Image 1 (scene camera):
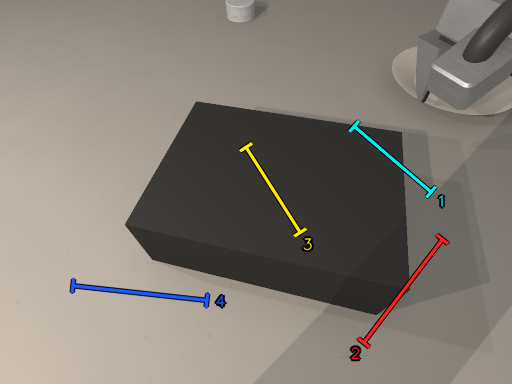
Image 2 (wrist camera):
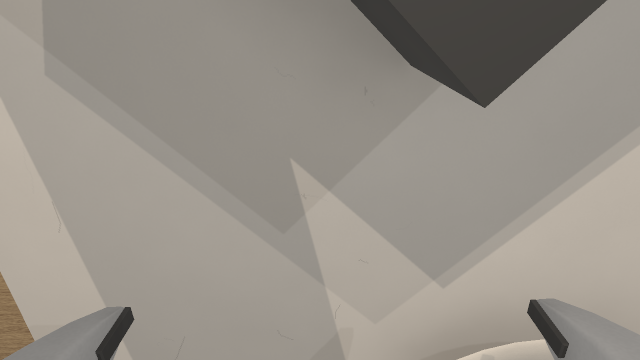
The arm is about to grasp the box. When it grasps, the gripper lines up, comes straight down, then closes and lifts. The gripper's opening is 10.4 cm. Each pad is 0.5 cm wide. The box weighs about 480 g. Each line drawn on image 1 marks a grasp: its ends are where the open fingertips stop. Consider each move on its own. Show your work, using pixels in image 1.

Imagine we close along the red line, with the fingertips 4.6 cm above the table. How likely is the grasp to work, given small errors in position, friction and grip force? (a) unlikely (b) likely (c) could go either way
Open fingertips: (363, 342) and (442, 239)
Way in: clear.
The fingers overlap it by 2.0 cm from their tips.
They meet a corner or a slope.
That's too steep for friction to hold.
Answer: a

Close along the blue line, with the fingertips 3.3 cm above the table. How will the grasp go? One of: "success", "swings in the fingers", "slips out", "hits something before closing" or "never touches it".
Open fingertips: (72, 285) and (206, 300)
Way in: clear.
Between the pads: nothing. They close 2.7 cm to the side of it.
Answer: never touches it
